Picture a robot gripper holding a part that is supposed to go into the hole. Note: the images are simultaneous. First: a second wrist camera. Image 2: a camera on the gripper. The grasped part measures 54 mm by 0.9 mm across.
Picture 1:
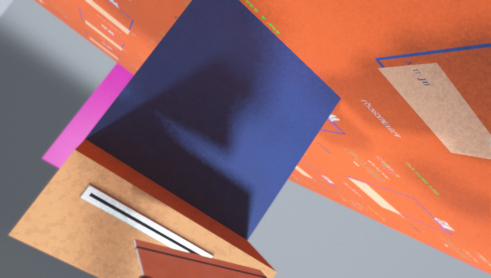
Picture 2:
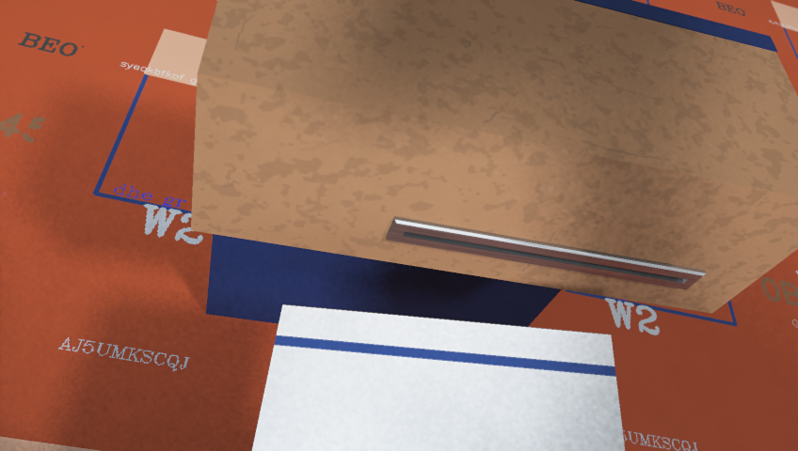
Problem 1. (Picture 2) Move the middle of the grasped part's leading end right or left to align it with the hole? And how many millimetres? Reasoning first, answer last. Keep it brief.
Leading end at x=446, y=320, hole at x=551, y=258
Gap along the axis ≈ 13.3 mm
Pushed straight in, it lands at x=443, y=253
Its miss has a component of 106.3 px left
Scale that way ≈ 5.71 px/mm
Offset = 106.3 / 5.71 = 18.6 mm
=> right, 18.6 mm
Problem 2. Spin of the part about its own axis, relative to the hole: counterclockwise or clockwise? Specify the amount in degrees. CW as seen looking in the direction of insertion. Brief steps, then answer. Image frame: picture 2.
Across its leading end, its midline runs from x=291, y=305 to x=601, y=334
Matched to the hole, that would run from x=292, y=288 to x=588, y=349
So it's rolled about 13° counterclockwise
=> counterclockwise, 13°
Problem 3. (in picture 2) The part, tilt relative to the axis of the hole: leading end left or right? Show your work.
Leading end at x=446, y=320
20 mm back along its center line: x=441, y=439
If it were straight, that would be at x=450, y=440
The difference has a component of 8.8 px left
At about 6.78 px/mm, that's 8.8 / 6.78 = 1.3 mm
Its rear end leans asin(1.3 / 20) = 4° that way, so its leading end points right
=> right
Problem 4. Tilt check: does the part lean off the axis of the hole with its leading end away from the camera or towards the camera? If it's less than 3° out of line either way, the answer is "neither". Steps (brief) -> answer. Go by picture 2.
If it were straight, the part would be seen about 62° from end-on
It's seen about 61° from end-on
Its rear end leans 62 - 61 = 1° towards the camera, so its leading end points away from the camera
=> neither
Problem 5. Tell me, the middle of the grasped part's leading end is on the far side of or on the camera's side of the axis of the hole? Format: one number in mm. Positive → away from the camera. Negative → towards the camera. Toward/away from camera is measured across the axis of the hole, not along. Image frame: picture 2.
-4.5
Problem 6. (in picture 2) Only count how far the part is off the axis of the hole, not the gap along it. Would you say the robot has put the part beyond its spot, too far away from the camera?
No
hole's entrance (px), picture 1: x=152, y=229
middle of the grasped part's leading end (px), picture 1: x=202, y=256
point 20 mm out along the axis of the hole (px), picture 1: x=157, y=250
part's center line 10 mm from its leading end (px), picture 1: x=210, y=269
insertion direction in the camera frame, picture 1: [-0.36, -0.10, 0.93]
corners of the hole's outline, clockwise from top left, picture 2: x=410, y=232, x=683, y=278, x=679, y=282, x=407, y=236
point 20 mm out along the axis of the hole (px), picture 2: x=566, y=362
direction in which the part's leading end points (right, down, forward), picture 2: [0.08, -0.80, 0.60]
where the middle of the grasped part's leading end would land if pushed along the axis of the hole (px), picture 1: x=195, y=242
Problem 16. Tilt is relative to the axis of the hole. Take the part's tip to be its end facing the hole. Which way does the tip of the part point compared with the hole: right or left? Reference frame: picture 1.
Left
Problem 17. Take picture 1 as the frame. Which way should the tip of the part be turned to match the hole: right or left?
Right
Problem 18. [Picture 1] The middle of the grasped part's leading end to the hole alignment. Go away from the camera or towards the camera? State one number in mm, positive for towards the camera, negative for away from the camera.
13.6
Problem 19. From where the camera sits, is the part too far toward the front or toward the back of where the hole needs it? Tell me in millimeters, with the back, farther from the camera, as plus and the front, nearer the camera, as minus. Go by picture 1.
+13.6 mm
